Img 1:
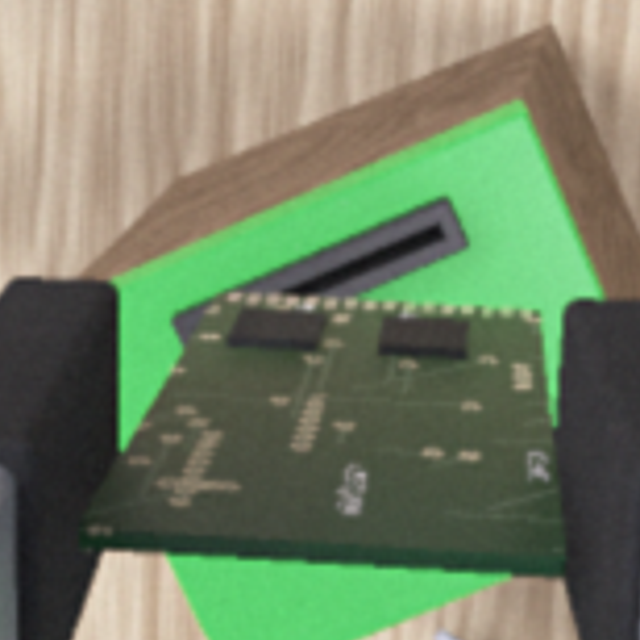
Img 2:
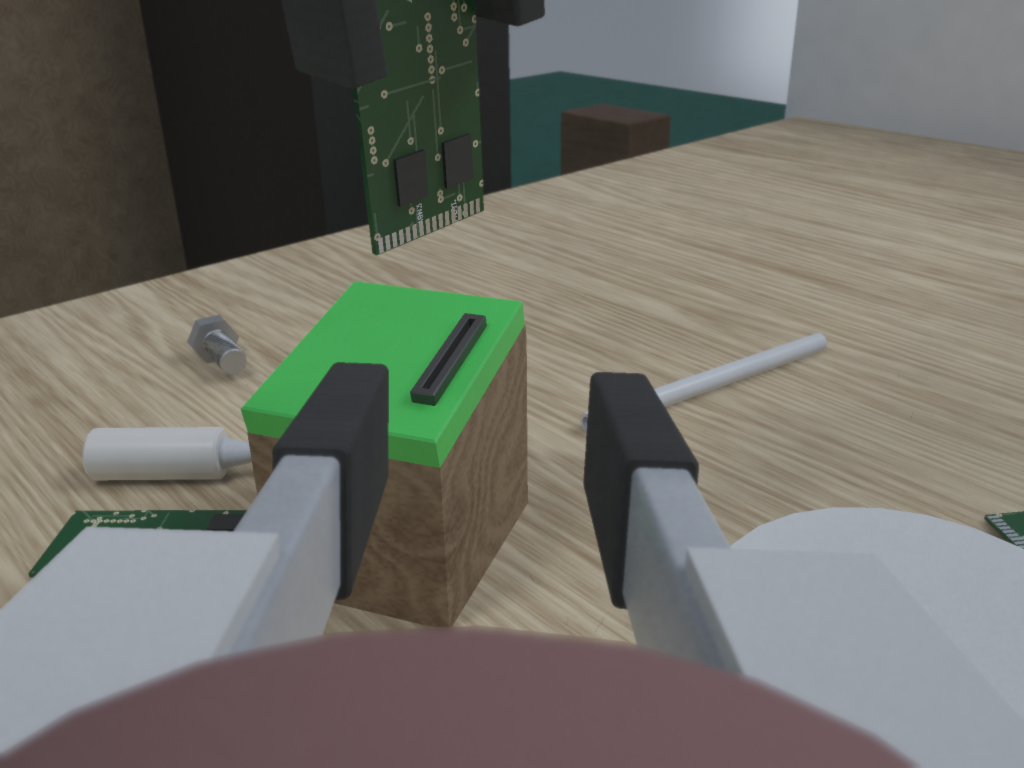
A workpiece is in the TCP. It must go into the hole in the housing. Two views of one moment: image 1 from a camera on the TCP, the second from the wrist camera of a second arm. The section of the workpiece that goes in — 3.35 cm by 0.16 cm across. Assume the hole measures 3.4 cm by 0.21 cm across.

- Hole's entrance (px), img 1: (318, 285)
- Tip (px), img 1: (378, 307)
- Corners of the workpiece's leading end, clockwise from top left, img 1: (218, 291), (540, 308), (539, 324), (217, 306)
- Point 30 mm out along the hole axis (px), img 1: (313, 350)
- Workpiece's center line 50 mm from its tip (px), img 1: (340, 463)
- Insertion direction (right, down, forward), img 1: [-0.01, -0.26, 0.97]
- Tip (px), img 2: (430, 231)
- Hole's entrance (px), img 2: (449, 351)
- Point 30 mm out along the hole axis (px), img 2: (435, 255)
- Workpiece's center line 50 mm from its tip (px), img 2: (413, 12)
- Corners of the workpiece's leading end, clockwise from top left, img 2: (372, 254), (479, 209), (484, 211), (376, 256)
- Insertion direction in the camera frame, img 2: [0.08, 0.79, 0.60]
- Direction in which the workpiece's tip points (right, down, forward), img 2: [0.03, 0.82, 0.57]
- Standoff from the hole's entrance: 42.3 mm
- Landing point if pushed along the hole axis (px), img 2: (451, 374)
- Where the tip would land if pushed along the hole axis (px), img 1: (375, 222)
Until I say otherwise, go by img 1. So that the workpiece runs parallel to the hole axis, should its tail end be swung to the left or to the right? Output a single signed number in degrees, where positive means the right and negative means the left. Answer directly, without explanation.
3.9
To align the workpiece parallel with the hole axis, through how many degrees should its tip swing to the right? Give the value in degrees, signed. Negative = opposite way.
-3.9
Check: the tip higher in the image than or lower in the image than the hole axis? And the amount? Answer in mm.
Higher, 8.0 mm
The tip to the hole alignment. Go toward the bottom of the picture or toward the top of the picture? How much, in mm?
Down, 8.0 mm
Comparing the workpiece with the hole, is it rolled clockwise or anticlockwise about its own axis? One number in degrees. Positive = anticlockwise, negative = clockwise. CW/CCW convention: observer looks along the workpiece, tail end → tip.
-26.2
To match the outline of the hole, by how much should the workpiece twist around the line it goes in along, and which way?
Anticlockwise, 26.2°.
